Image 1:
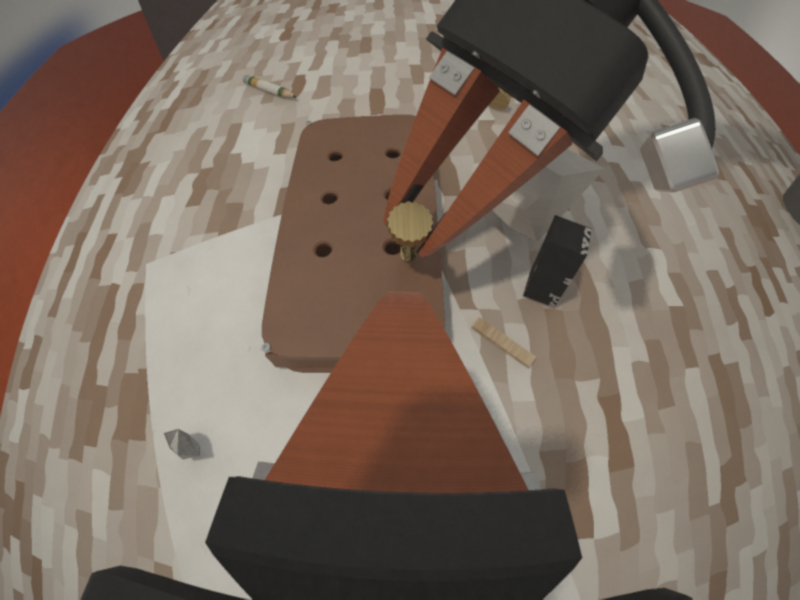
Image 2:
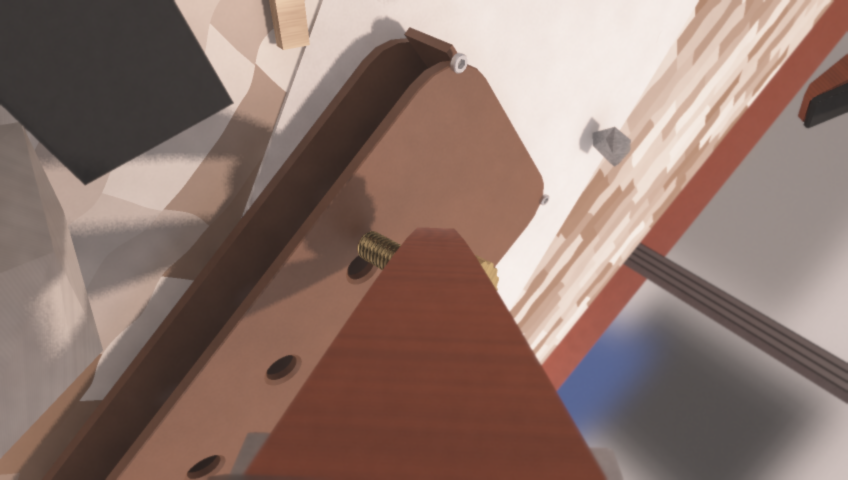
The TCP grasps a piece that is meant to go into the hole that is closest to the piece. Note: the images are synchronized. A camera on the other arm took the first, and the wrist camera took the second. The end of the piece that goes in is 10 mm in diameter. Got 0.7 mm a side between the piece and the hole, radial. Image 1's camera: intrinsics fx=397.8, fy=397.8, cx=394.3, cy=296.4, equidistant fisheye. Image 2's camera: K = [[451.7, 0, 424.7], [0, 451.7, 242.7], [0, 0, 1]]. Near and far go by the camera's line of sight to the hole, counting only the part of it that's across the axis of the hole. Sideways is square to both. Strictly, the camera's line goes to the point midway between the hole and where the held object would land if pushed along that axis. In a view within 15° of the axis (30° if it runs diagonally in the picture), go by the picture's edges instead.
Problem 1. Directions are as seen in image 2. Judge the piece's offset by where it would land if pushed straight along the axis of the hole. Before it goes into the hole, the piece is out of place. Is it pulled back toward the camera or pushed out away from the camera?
Pulled back
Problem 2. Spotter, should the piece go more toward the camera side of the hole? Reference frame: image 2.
No
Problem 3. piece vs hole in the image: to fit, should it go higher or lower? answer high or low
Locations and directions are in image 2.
low
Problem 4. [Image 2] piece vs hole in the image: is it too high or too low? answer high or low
high
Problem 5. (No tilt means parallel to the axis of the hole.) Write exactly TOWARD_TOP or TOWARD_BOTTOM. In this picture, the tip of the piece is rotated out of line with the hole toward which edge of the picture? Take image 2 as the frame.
TOWARD_BOTTOM
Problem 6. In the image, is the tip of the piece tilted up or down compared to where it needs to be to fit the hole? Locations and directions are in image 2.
down
